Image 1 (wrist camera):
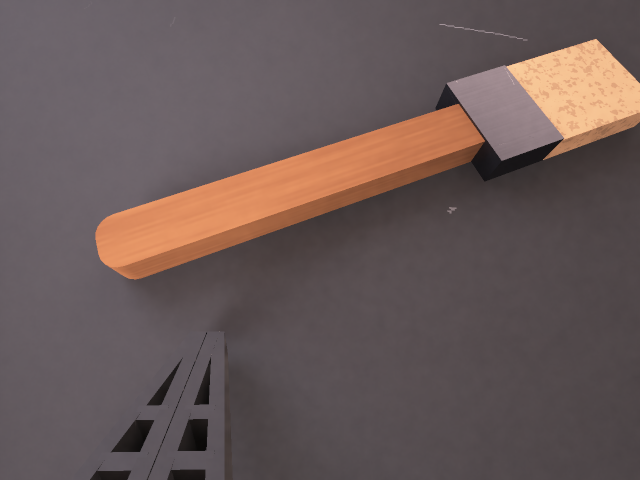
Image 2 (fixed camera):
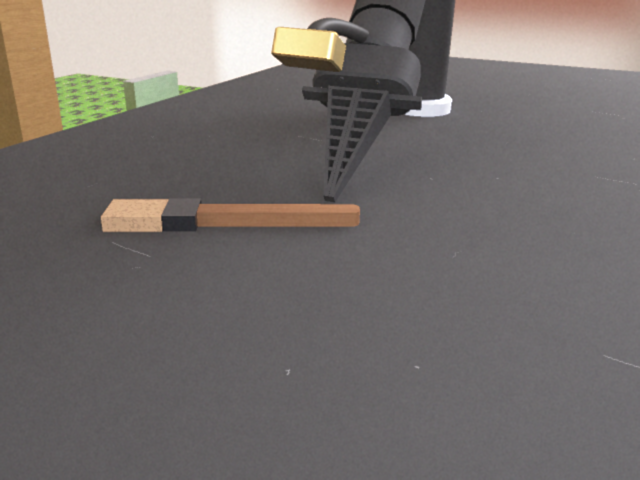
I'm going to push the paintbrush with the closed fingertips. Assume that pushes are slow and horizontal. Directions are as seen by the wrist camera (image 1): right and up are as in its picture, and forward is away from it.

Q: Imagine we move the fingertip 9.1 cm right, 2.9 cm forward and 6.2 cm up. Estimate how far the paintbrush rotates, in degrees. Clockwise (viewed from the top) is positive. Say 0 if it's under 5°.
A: 0

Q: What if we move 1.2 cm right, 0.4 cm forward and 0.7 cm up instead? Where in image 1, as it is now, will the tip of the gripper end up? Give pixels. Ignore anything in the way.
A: (254, 316)

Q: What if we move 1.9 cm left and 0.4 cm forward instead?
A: (147, 339)

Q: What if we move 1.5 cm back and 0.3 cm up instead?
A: (191, 349)

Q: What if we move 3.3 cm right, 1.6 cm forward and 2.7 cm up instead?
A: (324, 248)
